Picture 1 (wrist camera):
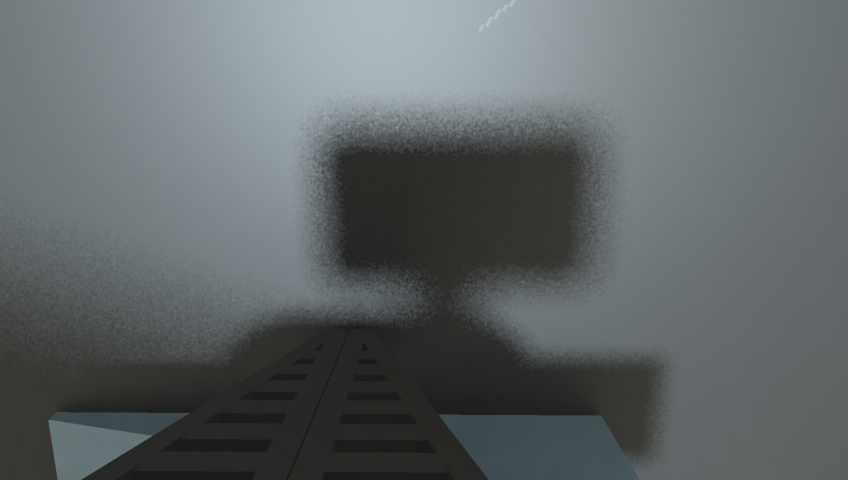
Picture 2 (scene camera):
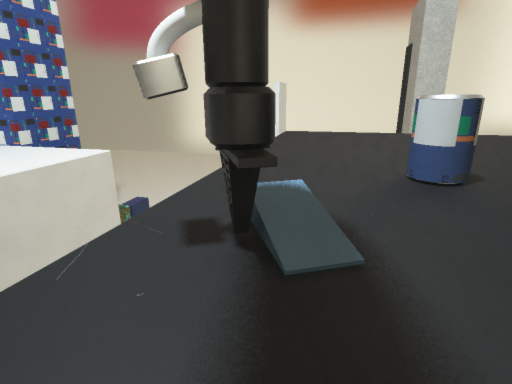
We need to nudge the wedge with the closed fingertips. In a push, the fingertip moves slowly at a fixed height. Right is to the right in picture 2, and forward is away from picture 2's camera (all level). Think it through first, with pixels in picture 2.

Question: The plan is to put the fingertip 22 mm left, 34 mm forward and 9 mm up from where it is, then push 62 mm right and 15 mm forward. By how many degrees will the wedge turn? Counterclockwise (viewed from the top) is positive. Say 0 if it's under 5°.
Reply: Center of mass: (288, 215)
Path: (217, 206) to (284, 200)
Looking along the push, its line passes 28 mm left of the center of mass.
Pushing on the left turns it clockwise.
Answer: -28
